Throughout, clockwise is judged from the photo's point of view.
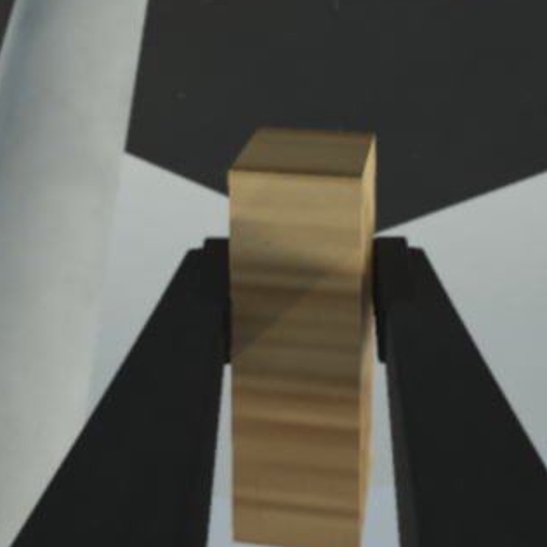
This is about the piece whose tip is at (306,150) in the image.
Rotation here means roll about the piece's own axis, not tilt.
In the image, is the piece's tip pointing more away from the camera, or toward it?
Toward
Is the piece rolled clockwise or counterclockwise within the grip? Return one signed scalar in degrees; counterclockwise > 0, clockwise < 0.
-10
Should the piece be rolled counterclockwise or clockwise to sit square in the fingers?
Counterclockwise
